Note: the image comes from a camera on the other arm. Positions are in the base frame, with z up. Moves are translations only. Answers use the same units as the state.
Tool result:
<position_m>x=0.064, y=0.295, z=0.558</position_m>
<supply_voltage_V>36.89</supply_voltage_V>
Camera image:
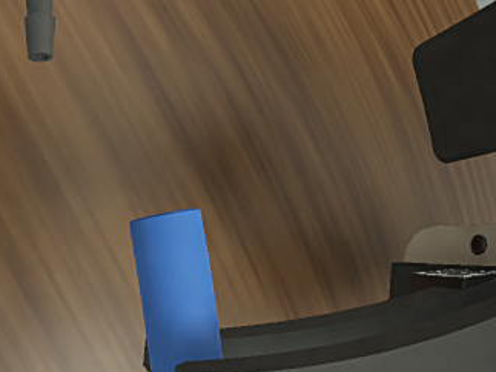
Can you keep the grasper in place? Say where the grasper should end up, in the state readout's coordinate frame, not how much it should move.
x=0.064, y=0.295, z=0.558
